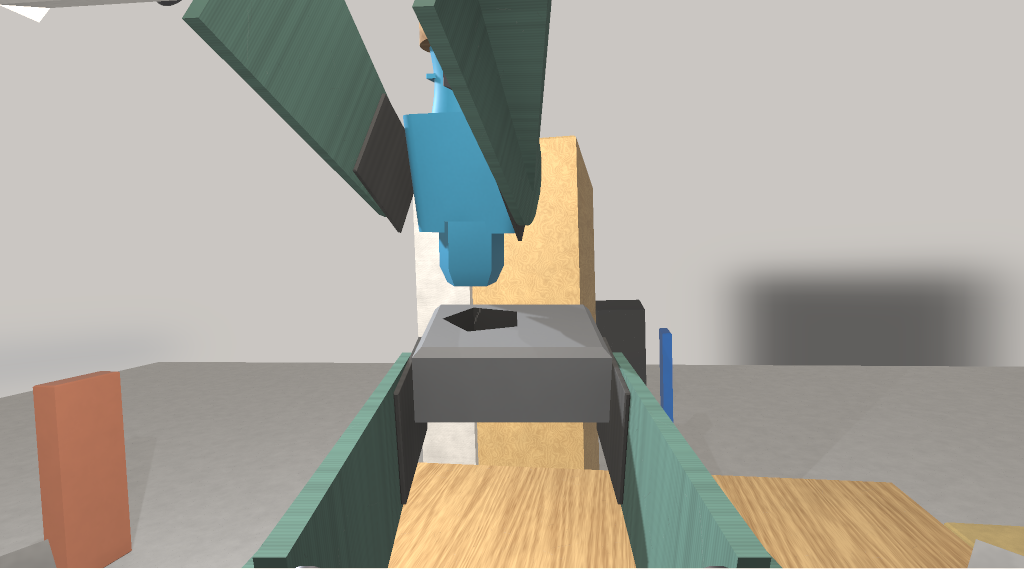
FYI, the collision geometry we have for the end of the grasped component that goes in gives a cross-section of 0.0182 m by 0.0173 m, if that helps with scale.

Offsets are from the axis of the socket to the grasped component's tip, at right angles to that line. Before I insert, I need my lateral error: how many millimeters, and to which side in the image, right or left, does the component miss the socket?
2.9 mm, left
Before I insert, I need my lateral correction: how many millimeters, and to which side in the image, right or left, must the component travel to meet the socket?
2.9 mm, right
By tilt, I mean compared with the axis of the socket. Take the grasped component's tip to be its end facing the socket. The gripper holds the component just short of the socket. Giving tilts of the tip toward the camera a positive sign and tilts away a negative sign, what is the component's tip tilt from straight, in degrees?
+5°
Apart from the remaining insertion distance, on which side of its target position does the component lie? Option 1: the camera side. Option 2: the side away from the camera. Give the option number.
2
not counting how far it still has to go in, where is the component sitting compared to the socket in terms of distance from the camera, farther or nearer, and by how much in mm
farther, 25.0 mm
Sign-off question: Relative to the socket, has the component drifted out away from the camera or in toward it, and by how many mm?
Out away from the camera, 25.0 mm
